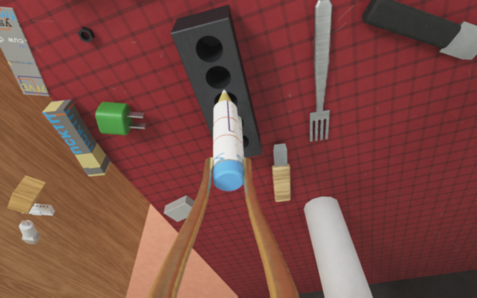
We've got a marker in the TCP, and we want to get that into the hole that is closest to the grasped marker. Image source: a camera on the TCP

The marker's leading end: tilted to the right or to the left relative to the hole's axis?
left
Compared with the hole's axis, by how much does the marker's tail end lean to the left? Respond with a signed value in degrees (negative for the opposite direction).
-2
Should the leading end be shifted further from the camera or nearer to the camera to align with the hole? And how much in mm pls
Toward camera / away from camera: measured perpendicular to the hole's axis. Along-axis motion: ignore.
nearer, 4.1 mm
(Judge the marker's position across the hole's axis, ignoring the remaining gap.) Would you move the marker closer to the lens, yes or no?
Yes
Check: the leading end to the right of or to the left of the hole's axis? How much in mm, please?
right, 4.9 mm
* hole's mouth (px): (218, 77)
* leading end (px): (224, 90)
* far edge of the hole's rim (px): (217, 89)
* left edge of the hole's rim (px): (205, 77)
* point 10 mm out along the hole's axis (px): (217, 84)
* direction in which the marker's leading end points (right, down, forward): [-0.06, -0.68, 0.74]
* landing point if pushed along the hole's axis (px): (224, 83)
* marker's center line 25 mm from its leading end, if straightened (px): (223, 110)
